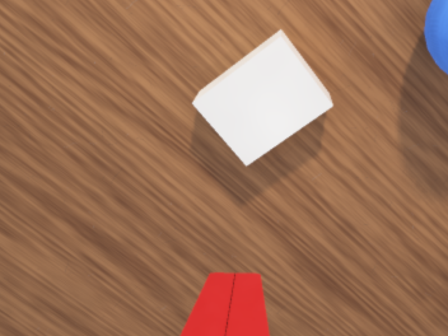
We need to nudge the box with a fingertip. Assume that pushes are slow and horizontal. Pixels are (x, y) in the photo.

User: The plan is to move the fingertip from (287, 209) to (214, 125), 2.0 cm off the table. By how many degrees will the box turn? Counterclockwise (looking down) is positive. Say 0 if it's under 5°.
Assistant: -36
